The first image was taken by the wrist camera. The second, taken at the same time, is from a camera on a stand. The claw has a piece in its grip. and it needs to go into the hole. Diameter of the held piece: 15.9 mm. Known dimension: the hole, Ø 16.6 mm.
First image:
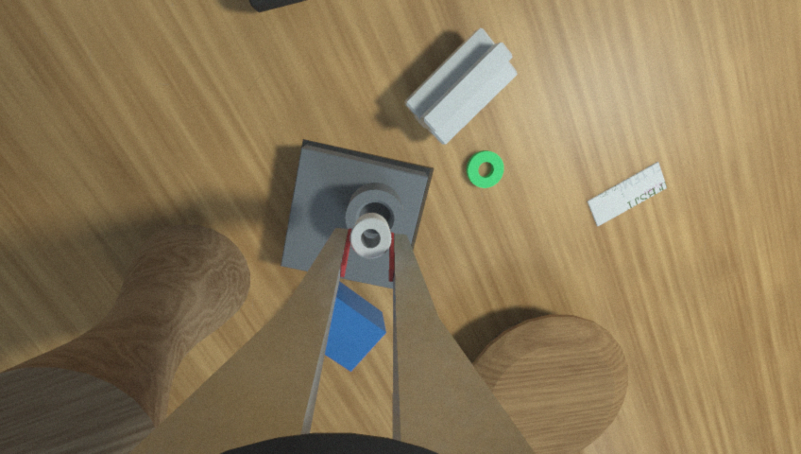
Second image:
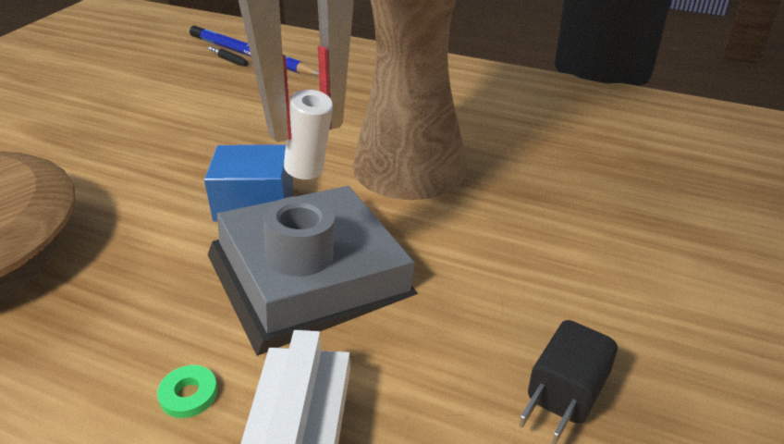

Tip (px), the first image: [371, 230]
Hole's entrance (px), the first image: [375, 218]
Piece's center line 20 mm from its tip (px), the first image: [370, 235]
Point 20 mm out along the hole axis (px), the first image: [374, 229]
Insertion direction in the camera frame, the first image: [-0.04, -0.27, 0.96]
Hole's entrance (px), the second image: [299, 215]
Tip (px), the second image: [303, 166]
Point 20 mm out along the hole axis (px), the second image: [299, 175]
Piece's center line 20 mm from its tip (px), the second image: [308, 126]
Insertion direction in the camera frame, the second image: [-0.09, 0.81, 0.58]
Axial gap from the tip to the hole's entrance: 24.5 mm
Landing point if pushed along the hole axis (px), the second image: [303, 216]
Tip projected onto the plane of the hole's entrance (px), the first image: [372, 216]
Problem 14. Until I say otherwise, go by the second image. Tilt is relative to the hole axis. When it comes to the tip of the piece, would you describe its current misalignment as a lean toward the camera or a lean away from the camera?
Away
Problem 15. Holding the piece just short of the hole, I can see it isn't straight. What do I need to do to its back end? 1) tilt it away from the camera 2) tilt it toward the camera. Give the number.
1
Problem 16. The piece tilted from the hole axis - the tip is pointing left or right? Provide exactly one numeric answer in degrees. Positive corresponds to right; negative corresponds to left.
-5
